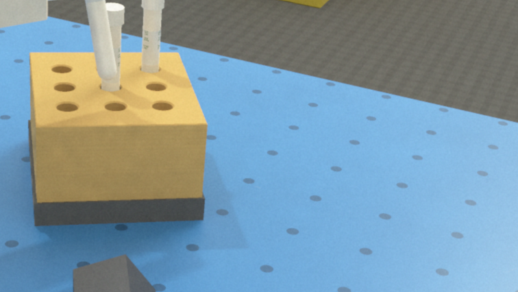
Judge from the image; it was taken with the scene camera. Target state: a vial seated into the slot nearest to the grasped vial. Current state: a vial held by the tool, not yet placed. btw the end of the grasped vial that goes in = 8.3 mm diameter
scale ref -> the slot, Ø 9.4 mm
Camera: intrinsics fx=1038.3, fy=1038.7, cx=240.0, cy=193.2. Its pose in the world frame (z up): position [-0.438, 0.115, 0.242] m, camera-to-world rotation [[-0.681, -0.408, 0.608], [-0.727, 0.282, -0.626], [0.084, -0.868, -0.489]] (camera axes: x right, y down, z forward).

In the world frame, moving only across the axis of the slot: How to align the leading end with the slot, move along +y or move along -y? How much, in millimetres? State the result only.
-y, 3.6 mm
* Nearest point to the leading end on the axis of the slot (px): (115, 78)
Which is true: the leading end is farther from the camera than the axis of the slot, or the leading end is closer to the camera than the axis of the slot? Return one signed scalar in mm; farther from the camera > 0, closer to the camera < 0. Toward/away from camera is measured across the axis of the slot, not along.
-1.9
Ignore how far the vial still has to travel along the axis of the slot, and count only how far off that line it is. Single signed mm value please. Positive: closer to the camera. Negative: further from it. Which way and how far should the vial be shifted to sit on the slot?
-1.9
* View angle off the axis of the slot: 65°
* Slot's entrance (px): (115, 106)
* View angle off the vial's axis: 85°
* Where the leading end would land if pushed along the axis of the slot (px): (107, 107)
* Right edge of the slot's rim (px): (125, 106)
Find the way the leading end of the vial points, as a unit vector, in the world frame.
[-0.36, 0.04, -0.93]
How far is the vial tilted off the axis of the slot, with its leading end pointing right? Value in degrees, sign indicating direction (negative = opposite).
11
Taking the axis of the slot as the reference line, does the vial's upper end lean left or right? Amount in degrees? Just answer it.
Left, 11°
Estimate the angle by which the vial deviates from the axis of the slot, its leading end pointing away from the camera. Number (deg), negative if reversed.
-18
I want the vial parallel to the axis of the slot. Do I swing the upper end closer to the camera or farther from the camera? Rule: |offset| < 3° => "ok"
Closer
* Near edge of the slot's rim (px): (115, 110)
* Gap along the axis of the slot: 13.0 mm
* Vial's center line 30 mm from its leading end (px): (96, 10)
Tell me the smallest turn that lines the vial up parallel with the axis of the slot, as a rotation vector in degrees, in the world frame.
[-2, -21, 0]
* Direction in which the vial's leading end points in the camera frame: [0.14, 0.97, 0.21]
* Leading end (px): (108, 80)
